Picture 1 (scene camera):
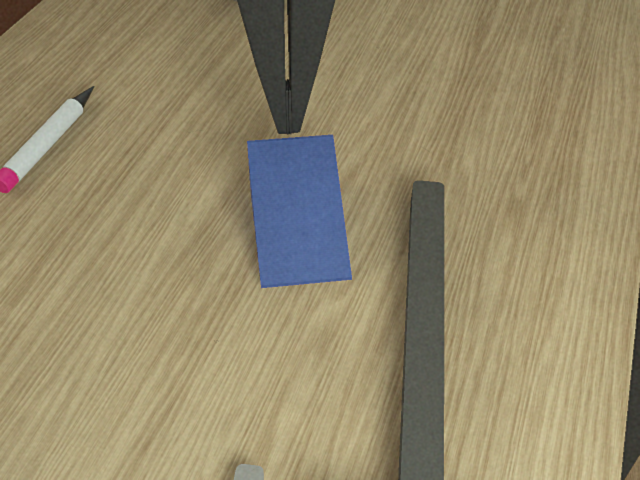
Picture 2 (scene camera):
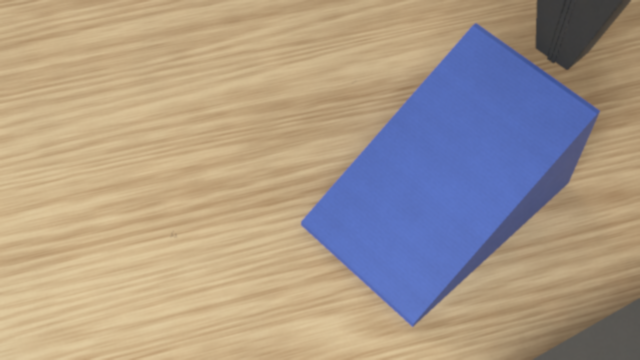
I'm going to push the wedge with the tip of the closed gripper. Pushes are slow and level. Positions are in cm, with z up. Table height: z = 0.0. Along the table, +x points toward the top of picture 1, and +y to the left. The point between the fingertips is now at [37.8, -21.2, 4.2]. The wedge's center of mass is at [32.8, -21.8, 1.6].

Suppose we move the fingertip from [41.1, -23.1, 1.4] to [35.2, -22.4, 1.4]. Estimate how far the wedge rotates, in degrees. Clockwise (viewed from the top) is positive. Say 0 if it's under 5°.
0
